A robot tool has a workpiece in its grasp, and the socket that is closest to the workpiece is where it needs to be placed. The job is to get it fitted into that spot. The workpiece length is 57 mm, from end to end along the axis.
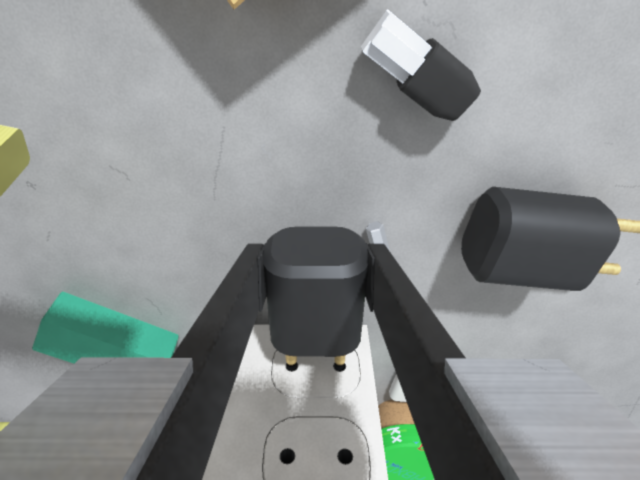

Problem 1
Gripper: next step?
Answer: It's lined up and straight, so slide it straight in.
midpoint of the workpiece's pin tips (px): [315, 360]
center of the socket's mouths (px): [315, 366]
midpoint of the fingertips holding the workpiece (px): [315, 267]
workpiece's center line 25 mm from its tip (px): [315, 316]
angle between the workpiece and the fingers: 67°
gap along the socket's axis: 3 mm
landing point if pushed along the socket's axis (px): [315, 366]
